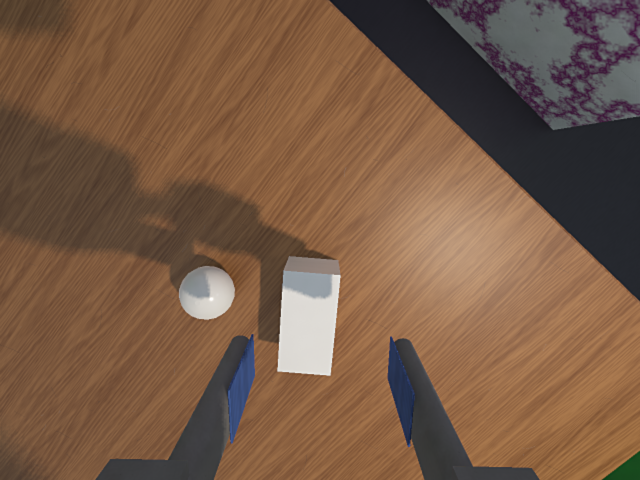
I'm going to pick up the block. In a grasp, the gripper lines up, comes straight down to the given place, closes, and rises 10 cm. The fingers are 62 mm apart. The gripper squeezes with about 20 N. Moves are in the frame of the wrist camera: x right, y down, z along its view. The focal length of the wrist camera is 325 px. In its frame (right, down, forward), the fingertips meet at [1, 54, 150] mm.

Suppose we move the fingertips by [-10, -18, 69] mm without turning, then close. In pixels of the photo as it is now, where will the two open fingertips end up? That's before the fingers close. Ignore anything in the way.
[260, 291] and [352, 293]

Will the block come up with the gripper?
Yes.

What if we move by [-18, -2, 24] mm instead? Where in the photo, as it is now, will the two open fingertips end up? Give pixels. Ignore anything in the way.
[230, 335] and [345, 338]

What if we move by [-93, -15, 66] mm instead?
[134, 298] and [227, 299]

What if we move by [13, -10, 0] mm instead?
[282, 333] and [417, 335]

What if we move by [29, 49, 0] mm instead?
[316, 461] and [450, 464]

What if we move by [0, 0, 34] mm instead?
[266, 333] and [375, 335]

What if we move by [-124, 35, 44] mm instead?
[61, 388] and [164, 390]

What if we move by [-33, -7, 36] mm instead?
[209, 320] and [317, 322]

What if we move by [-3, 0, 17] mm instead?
[255, 343] and [376, 346]
